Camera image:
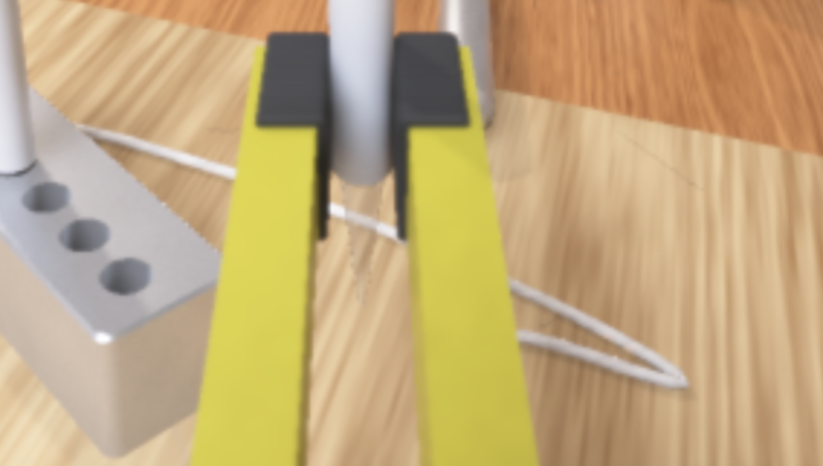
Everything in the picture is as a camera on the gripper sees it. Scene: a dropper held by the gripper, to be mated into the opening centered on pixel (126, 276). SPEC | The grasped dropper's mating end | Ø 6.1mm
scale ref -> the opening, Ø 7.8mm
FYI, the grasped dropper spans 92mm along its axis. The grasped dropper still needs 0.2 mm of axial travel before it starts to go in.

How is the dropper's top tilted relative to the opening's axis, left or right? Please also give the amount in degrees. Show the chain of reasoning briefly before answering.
Bottom at (361, 302)
30 mm back along its center line: (362, 134)
If it were straight, that would be at (379, 135)
The difference has a component of 16.9 px left
At about 7.64 px/mm, that's 16.9 / 7.64 = 2.2 mm
Its top leans asin(2.2 / 30) = 4° that way, so its bottom points right
=> 4° left

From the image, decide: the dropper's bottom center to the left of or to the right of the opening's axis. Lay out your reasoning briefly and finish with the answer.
Bottom at (361, 302), opening at (126, 276)
Gap along the axis ≈ 0.2 mm
Pushed straight in, it lands at (361, 303)
Its miss has a component of 235.5 px right
Scale that way ≈ 6.9 px/mm
Offset = 235.5 / 6.9 = 34.1 mm
=> Right

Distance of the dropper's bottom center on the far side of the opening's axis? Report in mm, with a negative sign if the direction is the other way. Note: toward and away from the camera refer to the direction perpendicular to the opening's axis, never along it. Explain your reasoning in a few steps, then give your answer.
Bottom at (361, 302), opening at (126, 276)
Gap along the axis ≈ 0.2 mm
Pushed straight in, it lands at (361, 303)
Its miss has a component of 26.8 px to the near side
Scale that way ≈ 4.86 px/mm
Offset = 26.8 / 4.86 = 5.5 mm
=> -5.5

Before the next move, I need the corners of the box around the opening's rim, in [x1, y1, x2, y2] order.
[99, 257, 153, 294]

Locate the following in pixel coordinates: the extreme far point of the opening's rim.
(129, 257)

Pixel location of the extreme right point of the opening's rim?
(153, 276)

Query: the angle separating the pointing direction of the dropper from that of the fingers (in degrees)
90

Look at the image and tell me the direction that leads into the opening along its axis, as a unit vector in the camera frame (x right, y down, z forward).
[-0.07, 0.84, 0.54]

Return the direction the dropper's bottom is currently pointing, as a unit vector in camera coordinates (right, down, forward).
[0.00, 0.84, 0.54]

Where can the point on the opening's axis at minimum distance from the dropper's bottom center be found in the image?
(126, 275)
